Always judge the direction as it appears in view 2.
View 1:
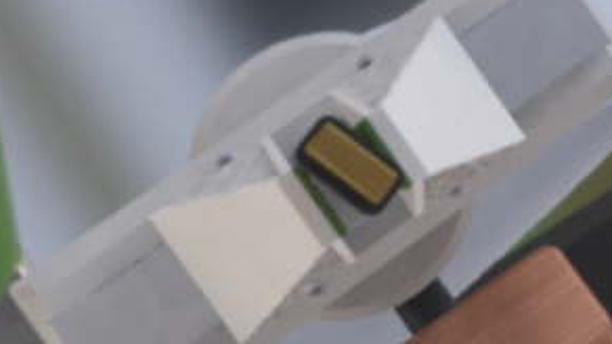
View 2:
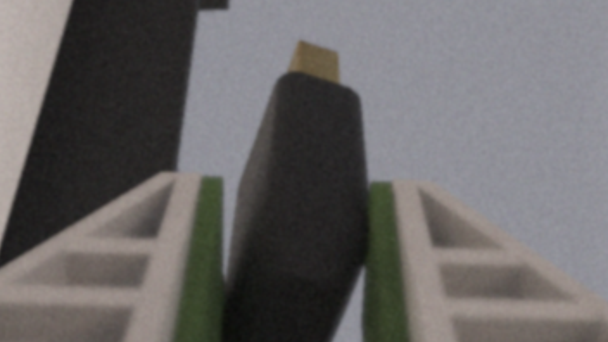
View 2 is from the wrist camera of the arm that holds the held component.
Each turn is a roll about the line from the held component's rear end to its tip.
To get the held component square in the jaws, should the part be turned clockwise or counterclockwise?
counterclockwise
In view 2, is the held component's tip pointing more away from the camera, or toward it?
away
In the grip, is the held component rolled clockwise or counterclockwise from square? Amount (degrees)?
clockwise, 17 deg
